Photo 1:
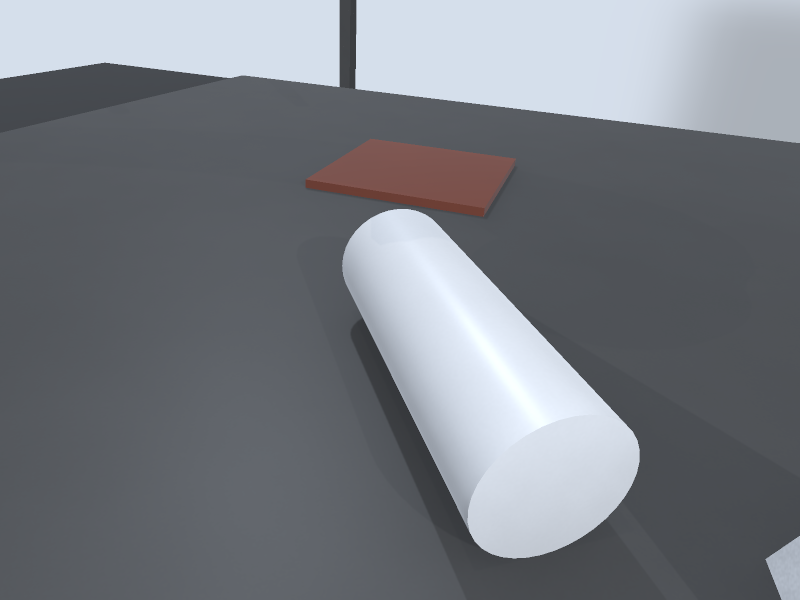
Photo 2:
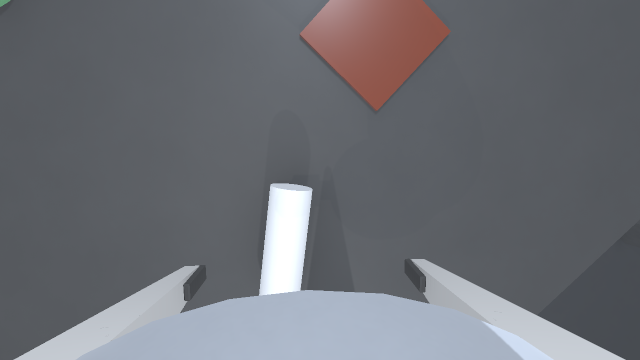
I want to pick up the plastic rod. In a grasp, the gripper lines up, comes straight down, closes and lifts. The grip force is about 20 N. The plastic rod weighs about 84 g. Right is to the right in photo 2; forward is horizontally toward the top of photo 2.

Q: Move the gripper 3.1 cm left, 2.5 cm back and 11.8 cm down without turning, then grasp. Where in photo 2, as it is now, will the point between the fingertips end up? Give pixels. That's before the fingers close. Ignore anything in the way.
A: (269, 237)

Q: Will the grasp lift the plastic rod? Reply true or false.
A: true
